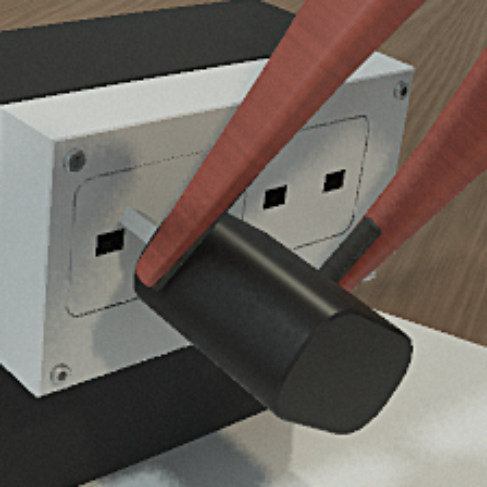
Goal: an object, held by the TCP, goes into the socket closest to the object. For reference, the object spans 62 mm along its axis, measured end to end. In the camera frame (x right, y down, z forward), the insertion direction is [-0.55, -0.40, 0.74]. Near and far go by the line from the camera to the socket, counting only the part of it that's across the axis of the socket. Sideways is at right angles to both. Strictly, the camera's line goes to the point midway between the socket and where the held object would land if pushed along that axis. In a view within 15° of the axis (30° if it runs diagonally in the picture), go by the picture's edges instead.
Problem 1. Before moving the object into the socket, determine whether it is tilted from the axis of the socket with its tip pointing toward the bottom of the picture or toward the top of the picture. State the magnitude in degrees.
Up, 3.2 degrees
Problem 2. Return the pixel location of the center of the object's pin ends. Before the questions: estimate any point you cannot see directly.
(159, 229)
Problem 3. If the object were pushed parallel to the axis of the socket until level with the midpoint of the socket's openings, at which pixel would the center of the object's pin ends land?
(153, 225)
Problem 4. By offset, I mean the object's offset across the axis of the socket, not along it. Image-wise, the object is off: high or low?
High
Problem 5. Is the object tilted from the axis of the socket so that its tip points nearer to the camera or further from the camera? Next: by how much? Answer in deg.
Nearer, 3.0 degrees
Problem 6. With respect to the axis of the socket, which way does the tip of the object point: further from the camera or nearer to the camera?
Nearer
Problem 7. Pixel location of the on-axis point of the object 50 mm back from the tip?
(309, 345)
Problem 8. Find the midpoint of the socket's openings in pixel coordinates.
(148, 231)
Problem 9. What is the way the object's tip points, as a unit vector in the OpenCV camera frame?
[-0.55, -0.47, 0.70]
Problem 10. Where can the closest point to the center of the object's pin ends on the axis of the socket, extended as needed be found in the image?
(155, 236)
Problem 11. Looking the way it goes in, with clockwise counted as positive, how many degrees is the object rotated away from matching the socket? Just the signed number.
+31.9
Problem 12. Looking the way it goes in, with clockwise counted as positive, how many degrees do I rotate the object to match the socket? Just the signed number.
-31.9
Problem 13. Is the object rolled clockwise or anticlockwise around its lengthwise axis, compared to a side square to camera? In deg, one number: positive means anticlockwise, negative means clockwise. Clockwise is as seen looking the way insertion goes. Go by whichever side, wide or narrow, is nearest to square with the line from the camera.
+8.5
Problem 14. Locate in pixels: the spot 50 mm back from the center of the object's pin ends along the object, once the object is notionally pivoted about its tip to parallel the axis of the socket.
(311, 330)
